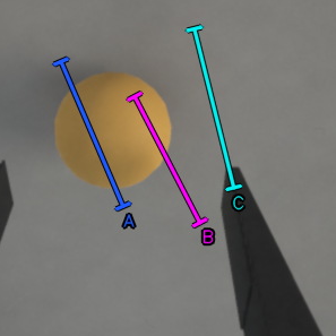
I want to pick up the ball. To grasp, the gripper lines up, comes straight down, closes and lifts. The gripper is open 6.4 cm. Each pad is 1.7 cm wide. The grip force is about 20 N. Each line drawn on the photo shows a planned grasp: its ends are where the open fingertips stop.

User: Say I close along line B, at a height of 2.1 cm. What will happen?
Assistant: A finger hits the ball on the way in.
